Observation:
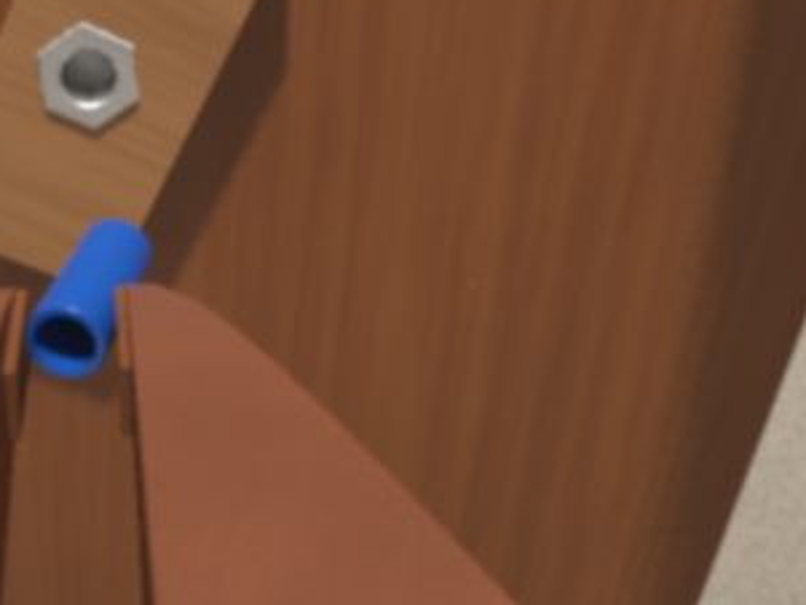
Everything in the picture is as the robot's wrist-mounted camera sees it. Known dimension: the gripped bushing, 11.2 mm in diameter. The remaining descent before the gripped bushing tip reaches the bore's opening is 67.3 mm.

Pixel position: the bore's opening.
(88, 77)
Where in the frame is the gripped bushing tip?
(116, 252)
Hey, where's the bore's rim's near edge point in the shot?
(87, 50)
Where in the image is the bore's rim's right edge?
(116, 78)
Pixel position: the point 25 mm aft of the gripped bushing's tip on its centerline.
(71, 332)
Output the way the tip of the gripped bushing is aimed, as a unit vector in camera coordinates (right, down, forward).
[0.15, -0.48, 0.86]
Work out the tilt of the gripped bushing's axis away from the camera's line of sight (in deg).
30 degrees
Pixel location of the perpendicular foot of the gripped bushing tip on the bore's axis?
(87, 206)
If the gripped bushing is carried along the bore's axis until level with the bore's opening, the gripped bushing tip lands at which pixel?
(109, 114)
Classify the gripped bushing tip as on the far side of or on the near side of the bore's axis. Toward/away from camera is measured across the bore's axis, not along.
Far side
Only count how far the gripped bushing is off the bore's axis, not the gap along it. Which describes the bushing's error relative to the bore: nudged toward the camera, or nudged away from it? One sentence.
It's nudged away from the camera.
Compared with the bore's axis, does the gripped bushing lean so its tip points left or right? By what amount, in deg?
Right, 15 degrees
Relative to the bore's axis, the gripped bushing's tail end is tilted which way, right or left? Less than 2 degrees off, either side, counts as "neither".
Left
